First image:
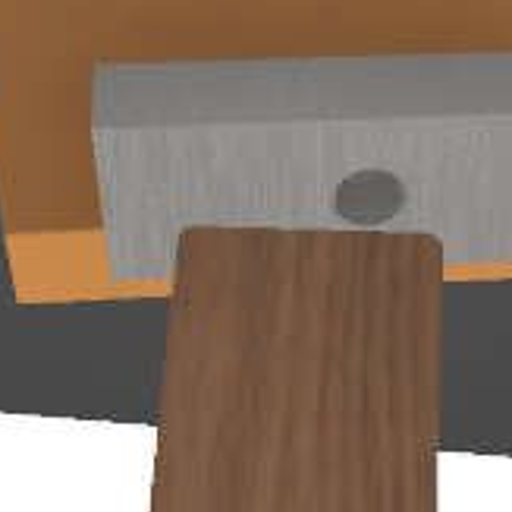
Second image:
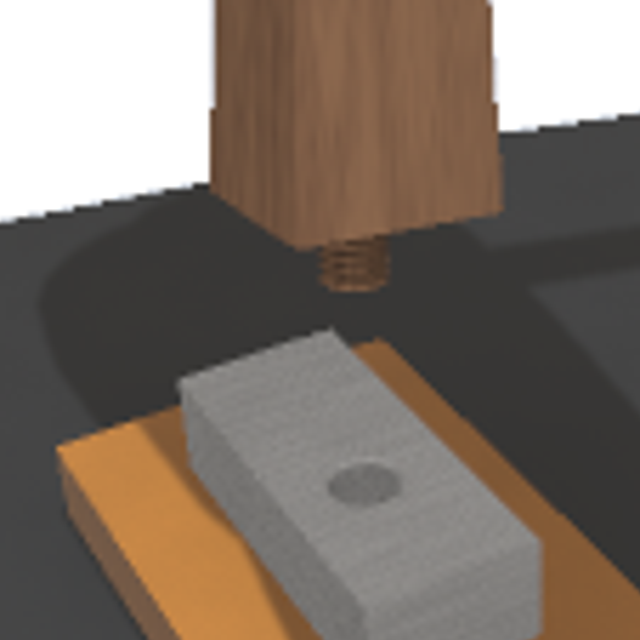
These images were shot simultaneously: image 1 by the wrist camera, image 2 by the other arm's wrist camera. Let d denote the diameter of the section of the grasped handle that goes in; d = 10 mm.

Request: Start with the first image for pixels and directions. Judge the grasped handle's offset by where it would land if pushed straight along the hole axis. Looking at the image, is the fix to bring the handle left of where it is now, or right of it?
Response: The fix is to bring it right.
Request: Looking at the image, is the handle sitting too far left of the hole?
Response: Yes
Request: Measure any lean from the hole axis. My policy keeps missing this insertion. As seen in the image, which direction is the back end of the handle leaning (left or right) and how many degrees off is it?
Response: Left, 6.5 degrees
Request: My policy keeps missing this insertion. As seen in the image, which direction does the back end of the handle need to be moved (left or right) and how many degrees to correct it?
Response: Right, 6.5 degrees
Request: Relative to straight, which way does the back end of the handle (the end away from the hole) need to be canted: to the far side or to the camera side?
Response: Far side
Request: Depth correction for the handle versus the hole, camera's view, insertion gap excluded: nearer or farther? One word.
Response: farther
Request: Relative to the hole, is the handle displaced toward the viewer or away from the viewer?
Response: Toward the viewer
